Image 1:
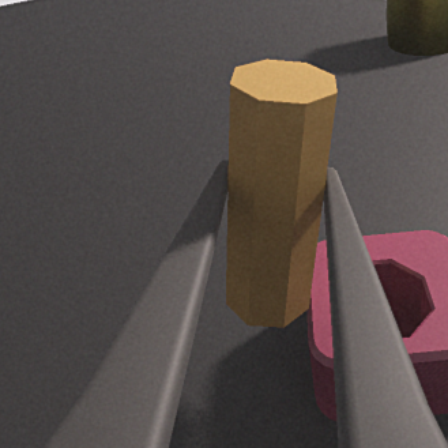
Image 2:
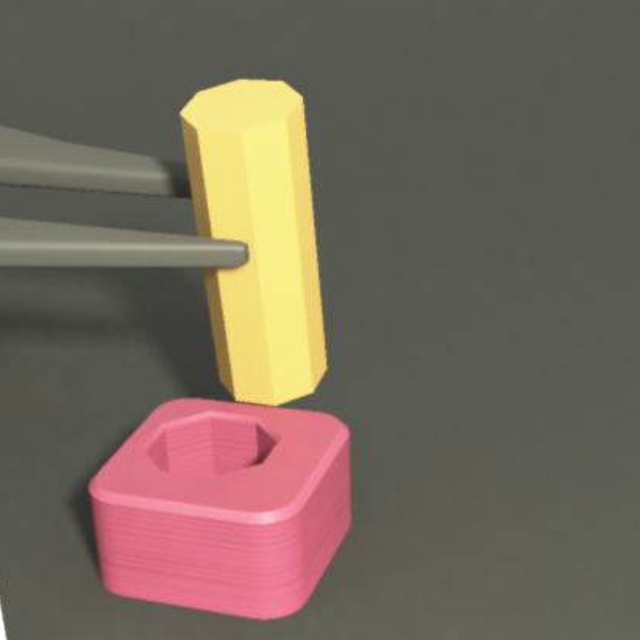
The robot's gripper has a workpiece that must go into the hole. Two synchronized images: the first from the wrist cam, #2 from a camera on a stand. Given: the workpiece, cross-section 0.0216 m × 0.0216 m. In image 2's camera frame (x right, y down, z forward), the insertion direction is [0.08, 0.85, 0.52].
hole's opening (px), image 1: (380, 296)
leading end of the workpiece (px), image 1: (268, 292)
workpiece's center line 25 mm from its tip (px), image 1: (274, 219)
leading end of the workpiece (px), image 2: (273, 374)
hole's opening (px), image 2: (210, 442)
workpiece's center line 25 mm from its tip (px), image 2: (261, 274)
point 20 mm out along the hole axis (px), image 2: (203, 352)
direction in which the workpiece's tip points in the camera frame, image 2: [0.14, 0.75, 0.65]
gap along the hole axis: 2.1 mm
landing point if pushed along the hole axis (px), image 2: (273, 382)
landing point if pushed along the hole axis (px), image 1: (269, 298)
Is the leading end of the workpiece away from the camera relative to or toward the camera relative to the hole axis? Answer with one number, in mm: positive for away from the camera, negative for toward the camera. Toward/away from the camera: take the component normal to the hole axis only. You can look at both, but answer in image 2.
26.2
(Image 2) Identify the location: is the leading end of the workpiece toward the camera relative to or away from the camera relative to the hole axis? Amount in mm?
away, 26.2 mm
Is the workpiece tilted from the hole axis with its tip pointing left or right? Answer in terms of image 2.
right
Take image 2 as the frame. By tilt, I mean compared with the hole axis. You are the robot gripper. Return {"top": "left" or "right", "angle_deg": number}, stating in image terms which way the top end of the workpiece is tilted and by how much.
{"top": "left", "angle_deg": 4}
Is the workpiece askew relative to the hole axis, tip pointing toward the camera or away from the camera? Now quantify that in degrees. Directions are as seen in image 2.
away, 9°
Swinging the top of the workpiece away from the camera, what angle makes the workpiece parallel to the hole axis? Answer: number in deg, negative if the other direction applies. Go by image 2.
9
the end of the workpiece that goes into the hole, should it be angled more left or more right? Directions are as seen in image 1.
right
